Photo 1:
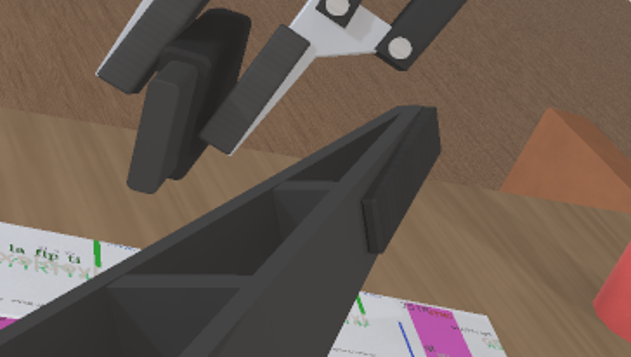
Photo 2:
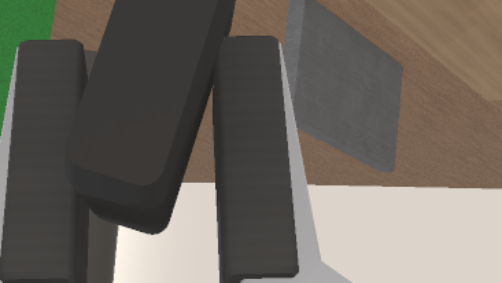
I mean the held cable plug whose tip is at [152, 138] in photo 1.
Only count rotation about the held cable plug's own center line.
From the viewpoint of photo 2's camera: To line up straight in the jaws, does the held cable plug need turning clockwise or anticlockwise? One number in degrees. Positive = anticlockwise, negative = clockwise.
19

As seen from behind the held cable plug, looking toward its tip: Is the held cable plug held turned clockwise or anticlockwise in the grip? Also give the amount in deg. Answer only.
19° clockwise

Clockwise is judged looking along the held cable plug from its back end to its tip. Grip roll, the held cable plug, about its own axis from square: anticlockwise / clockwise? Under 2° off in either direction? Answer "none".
Clockwise

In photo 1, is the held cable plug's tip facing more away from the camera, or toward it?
Toward
